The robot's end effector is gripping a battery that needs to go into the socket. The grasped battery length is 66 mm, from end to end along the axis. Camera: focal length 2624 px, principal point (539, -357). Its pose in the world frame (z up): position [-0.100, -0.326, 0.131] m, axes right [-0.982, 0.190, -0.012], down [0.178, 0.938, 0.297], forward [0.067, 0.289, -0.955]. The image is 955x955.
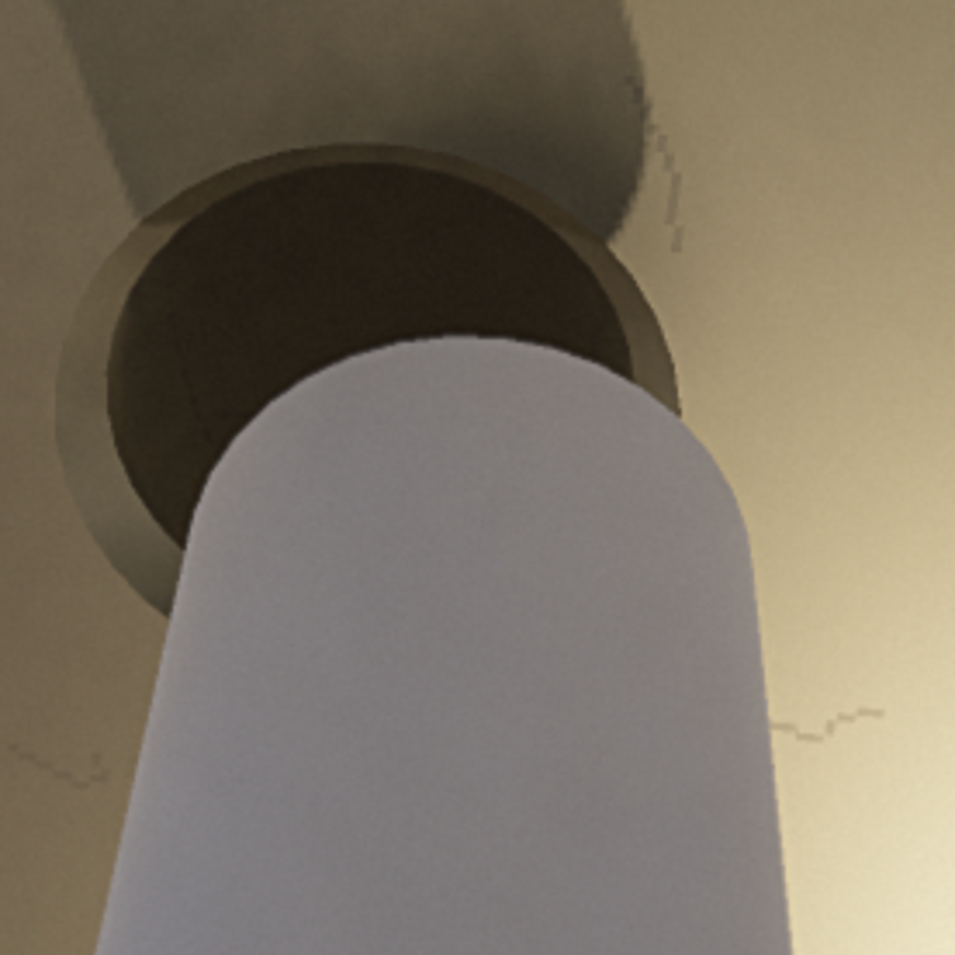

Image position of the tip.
(469, 578)
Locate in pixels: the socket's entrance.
(367, 424)
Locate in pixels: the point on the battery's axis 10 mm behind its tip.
(457, 800)
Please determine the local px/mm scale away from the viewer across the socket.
24.3
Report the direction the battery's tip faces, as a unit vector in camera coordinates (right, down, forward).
[0.01, -0.30, 0.95]
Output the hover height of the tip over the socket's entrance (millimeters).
8.9 mm
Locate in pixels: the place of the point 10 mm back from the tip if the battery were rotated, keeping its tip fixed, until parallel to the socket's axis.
(457, 800)
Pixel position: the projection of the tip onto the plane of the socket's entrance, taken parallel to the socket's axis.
(479, 419)
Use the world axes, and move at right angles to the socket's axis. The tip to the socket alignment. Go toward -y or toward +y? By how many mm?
-y, 0.5 mm
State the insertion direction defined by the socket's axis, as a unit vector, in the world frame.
[0.00, 0.00, -1.00]
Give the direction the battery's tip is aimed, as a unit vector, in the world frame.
[0.00, 0.00, -1.00]
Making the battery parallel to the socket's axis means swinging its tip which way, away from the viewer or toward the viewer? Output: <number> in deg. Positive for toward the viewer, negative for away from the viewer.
0
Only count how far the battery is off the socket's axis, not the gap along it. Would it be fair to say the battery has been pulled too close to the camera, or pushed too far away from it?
pulled
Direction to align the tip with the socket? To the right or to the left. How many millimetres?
left, 3.9 mm
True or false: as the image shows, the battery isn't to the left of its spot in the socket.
True
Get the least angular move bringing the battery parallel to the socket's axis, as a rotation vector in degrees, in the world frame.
[0, 0, 0]
